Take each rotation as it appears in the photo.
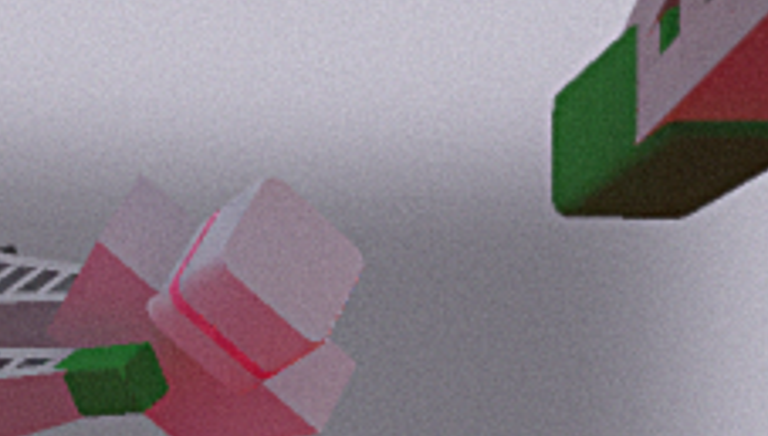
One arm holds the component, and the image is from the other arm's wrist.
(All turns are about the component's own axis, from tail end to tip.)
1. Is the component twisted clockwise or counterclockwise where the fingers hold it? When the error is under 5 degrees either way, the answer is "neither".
counterclockwise

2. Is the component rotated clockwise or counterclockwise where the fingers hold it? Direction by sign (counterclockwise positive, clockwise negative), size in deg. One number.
16
